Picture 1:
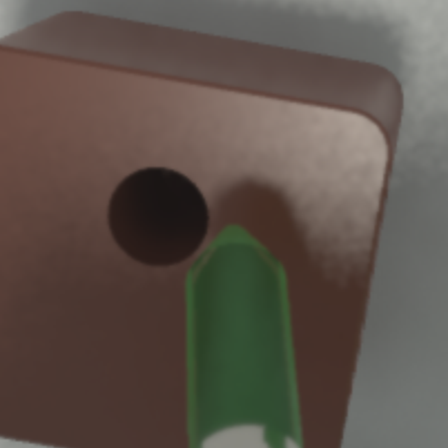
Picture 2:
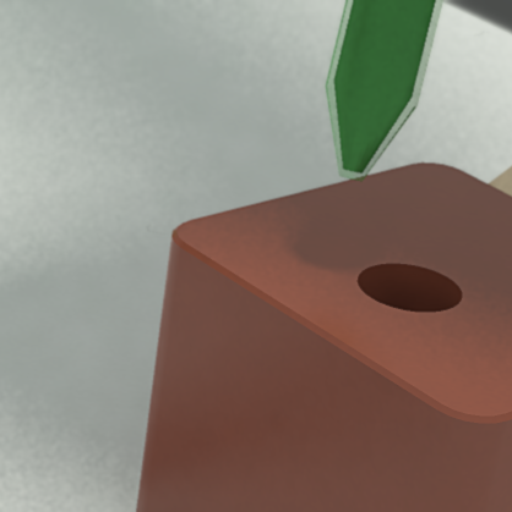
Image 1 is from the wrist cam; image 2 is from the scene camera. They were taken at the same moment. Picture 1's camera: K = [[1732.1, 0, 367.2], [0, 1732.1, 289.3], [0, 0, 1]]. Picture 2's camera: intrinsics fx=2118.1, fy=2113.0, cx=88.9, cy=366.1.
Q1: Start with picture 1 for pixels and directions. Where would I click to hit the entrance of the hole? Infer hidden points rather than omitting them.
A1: (158, 217)
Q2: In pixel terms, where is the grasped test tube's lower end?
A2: (233, 234)
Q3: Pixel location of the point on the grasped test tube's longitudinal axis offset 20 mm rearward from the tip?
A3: (240, 350)
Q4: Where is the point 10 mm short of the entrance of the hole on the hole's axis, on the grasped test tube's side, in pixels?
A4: (141, 237)
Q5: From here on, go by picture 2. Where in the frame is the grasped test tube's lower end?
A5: (350, 178)
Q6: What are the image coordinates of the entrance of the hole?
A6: (409, 287)
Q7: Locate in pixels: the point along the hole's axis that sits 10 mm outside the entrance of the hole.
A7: (426, 202)
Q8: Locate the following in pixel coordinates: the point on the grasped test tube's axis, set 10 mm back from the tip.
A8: (373, 87)
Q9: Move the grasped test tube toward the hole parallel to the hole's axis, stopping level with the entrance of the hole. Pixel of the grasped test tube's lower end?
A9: (337, 255)
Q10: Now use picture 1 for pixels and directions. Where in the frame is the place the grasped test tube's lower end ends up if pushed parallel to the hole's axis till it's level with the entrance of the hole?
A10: (244, 216)
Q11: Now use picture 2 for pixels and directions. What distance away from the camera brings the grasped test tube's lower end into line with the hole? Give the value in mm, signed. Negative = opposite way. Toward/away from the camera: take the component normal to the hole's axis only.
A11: -4.8
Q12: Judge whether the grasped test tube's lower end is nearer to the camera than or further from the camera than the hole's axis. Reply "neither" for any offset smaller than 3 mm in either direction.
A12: further
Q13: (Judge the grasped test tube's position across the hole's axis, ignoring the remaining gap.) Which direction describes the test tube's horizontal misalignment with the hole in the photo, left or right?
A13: Left
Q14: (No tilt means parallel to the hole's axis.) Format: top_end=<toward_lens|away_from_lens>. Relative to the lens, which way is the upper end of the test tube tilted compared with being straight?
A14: top_end=away_from_lens
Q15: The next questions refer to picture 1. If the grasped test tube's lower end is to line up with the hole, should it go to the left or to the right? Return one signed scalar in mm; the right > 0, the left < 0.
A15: -9.5
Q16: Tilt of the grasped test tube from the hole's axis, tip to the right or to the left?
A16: left
